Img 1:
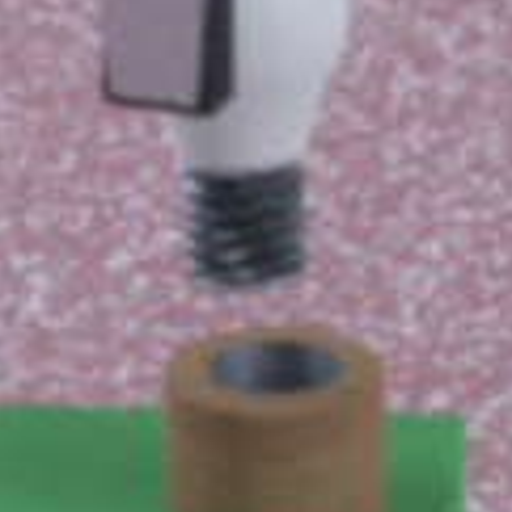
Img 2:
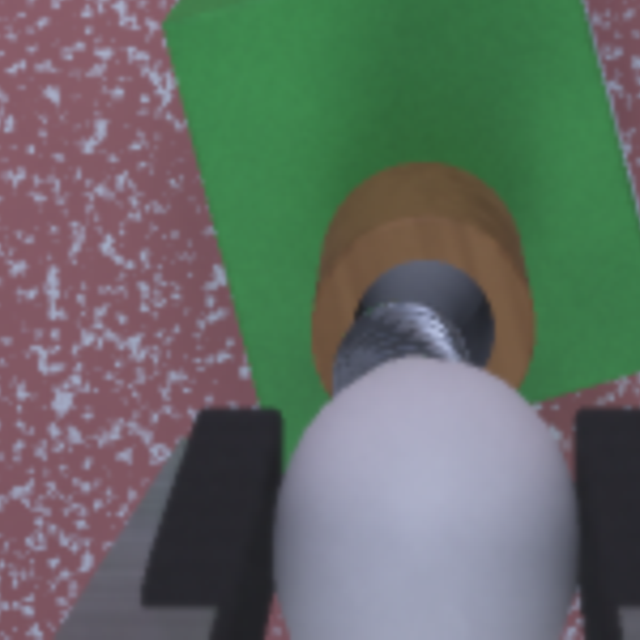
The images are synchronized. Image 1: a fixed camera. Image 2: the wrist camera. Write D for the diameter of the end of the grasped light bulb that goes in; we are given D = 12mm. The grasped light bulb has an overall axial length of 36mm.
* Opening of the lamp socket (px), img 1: (273, 366)
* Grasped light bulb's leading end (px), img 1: (246, 275)
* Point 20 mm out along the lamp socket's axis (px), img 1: (271, 171)
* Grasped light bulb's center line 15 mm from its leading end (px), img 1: (239, 121)
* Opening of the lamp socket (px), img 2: (423, 332)
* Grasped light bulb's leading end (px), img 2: (400, 368)
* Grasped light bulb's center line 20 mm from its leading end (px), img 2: (420, 492)
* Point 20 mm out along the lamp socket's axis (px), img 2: (426, 455)
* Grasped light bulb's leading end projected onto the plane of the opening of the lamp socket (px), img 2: (400, 313)
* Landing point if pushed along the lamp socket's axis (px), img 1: (247, 373)
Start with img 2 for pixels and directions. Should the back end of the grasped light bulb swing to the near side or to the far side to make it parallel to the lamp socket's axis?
Far side
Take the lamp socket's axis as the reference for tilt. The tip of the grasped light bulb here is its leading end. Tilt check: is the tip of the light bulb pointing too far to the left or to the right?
left
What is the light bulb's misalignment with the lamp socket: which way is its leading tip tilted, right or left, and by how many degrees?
Left, 5 degrees
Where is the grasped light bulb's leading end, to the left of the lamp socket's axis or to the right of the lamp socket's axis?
Left
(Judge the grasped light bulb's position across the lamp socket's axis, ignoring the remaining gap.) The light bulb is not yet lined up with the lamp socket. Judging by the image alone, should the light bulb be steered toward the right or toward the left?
Toward the right
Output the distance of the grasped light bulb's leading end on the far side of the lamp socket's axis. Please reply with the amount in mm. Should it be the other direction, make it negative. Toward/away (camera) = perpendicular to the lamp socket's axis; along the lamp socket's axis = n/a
-1.8
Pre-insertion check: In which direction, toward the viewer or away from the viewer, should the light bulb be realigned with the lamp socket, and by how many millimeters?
Away from the viewer, 1.8 mm
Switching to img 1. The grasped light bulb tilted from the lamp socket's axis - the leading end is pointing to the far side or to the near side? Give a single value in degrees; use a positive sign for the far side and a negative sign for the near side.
-5
